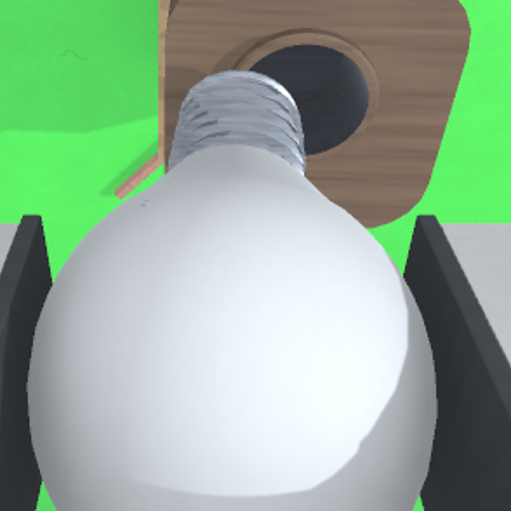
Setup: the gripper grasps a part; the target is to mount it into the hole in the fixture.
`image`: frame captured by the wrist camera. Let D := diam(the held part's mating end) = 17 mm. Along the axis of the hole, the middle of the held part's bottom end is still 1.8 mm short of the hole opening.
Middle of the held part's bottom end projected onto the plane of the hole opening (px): (238, 112)

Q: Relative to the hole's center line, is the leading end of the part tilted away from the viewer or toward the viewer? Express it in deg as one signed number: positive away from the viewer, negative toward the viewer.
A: 1
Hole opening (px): (301, 103)
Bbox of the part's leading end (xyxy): [183, 71, 295, 163]
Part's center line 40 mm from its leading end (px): (227, 398)
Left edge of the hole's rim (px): (235, 112)

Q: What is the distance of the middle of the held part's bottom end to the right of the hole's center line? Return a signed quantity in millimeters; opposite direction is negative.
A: -8.8

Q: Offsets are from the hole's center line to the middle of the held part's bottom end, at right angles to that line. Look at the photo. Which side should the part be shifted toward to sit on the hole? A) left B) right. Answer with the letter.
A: B
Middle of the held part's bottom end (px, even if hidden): (239, 119)
